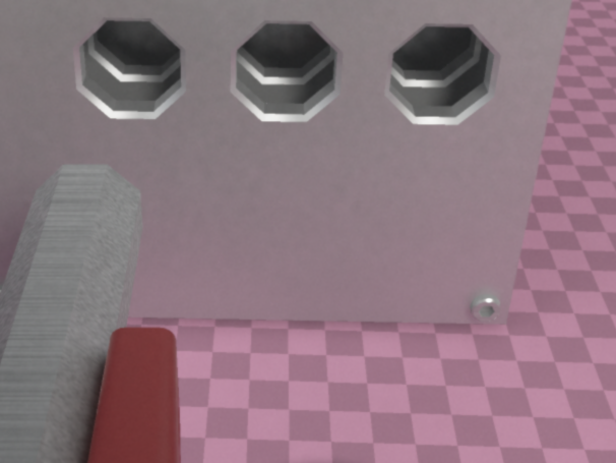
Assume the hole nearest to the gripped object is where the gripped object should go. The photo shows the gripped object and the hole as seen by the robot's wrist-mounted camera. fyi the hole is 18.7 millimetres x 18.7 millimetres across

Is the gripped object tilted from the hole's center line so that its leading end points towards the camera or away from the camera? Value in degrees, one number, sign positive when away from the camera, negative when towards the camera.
+1

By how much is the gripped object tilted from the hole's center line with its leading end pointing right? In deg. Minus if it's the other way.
0

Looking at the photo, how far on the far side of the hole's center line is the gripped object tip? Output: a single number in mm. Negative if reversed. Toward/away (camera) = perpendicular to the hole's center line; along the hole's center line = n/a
+8

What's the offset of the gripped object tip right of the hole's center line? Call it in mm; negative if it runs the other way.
-1

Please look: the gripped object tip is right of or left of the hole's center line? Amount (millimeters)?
1 mm left
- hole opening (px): (130, 69)
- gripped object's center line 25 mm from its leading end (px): (65, 307)
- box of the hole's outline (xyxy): [78, 22, 180, 114]
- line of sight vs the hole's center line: 27°
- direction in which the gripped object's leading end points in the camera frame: [0.00, -0.53, 0.85]
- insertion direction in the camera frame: [0.01, -0.54, 0.84]
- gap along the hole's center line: 34 mm
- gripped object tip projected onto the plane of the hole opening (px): (116, 107)
